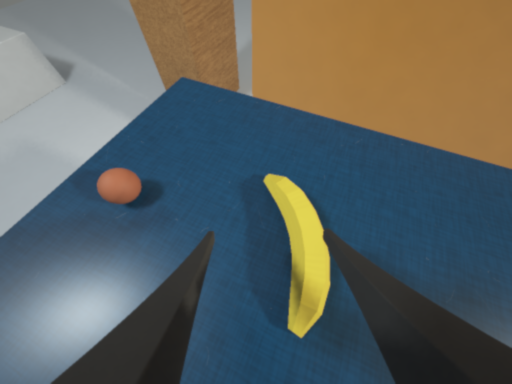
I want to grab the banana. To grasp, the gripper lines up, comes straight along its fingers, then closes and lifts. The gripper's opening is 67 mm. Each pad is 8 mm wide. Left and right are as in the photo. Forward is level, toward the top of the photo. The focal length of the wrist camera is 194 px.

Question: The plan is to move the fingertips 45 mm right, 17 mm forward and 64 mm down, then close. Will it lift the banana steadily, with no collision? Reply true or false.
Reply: true
